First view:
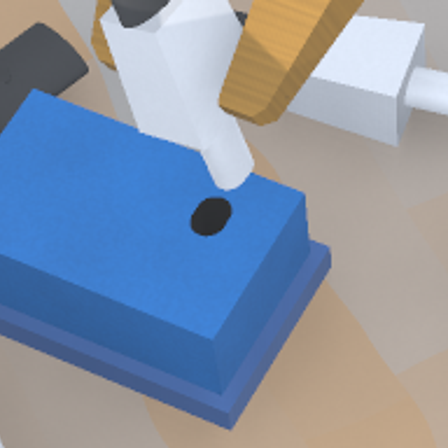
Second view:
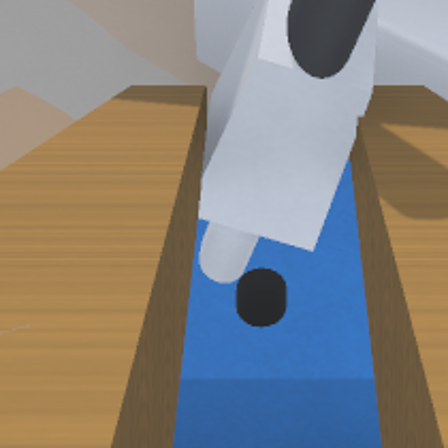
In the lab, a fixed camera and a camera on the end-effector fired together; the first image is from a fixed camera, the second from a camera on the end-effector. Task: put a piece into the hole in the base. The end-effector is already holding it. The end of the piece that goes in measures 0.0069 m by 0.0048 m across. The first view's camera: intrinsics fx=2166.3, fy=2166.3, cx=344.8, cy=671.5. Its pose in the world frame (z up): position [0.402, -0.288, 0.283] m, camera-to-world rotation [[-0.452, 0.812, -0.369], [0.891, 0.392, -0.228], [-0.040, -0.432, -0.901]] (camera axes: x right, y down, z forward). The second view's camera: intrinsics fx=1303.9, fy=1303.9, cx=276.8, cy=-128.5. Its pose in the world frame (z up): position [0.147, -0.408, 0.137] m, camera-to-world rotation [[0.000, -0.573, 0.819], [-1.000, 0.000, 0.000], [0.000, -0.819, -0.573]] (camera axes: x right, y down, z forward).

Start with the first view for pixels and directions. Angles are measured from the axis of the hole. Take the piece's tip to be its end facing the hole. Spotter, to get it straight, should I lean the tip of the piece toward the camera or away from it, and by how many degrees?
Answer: Away from the camera, 11°
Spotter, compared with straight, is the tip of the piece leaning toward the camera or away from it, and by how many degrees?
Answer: Toward the camera, 11°
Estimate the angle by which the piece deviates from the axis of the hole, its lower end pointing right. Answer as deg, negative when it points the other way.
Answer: 13
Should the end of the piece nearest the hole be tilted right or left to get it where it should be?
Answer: left
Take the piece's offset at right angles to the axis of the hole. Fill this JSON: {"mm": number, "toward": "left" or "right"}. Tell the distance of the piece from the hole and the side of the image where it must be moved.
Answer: {"mm": 4.4, "toward": "left"}
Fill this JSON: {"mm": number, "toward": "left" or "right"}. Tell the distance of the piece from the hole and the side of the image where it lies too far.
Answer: {"mm": 4.4, "toward": "right"}
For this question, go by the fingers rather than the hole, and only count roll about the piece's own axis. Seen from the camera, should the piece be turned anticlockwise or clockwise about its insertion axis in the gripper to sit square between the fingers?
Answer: Anticlockwise
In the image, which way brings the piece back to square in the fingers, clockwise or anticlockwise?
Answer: anticlockwise
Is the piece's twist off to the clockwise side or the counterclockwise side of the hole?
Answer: clockwise
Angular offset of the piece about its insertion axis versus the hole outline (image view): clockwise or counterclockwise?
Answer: clockwise
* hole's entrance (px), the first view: (211, 216)
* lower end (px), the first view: (235, 173)
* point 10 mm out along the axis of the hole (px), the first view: (204, 173)
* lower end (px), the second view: (222, 255)
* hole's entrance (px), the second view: (261, 296)
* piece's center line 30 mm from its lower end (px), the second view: (310, 50)
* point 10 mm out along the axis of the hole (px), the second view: (260, 235)
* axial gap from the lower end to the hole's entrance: 9.6 mm
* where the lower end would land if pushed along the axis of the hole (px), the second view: (224, 314)
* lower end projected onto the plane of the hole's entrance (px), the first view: (240, 214)
